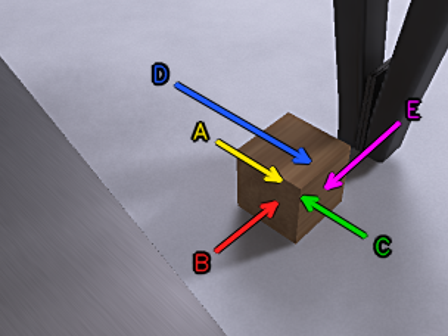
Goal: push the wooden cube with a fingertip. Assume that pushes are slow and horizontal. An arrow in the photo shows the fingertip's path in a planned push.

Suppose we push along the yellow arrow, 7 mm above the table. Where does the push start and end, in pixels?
From (218, 142) to (279, 179)

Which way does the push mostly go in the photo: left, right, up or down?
right

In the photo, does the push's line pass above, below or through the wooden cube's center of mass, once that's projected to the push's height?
Through it

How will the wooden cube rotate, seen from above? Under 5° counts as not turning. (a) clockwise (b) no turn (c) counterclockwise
b
